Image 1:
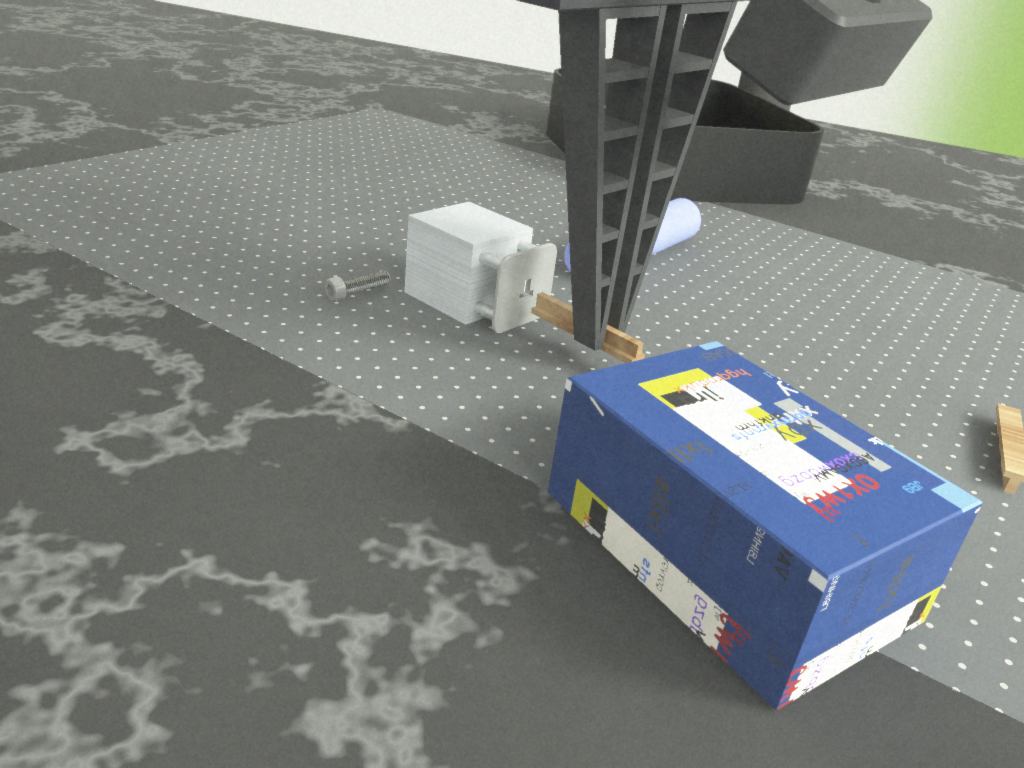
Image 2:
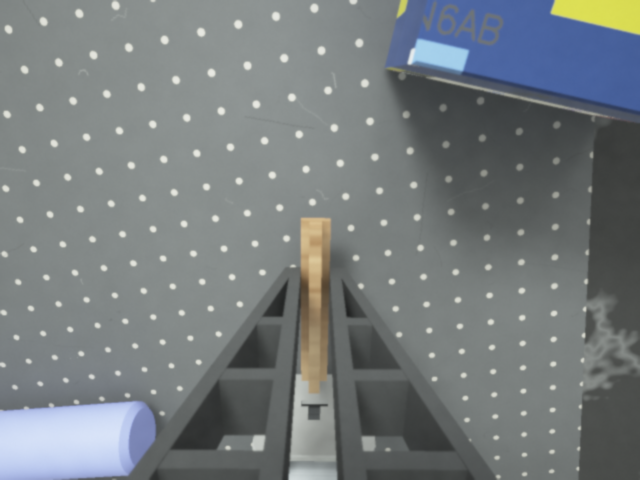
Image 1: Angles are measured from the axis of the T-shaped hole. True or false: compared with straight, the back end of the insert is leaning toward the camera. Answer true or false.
true
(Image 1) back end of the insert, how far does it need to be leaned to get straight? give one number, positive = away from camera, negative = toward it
+2.0°
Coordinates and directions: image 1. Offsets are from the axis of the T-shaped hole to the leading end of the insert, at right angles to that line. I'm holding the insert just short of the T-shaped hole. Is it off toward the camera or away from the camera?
It's off away from the camera.
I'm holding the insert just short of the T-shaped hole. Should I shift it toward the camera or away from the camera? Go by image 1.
I should shift it toward the camera.
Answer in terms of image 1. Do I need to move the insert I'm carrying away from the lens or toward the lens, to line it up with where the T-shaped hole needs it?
I need to move it toward the lens.
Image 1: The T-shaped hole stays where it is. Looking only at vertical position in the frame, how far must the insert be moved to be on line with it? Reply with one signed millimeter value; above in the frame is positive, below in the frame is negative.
+2.5 mm
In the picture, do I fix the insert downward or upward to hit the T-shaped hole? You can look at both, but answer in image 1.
Fix it upward in the picture.
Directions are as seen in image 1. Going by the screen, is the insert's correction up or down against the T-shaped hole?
The correction is up on the screen.
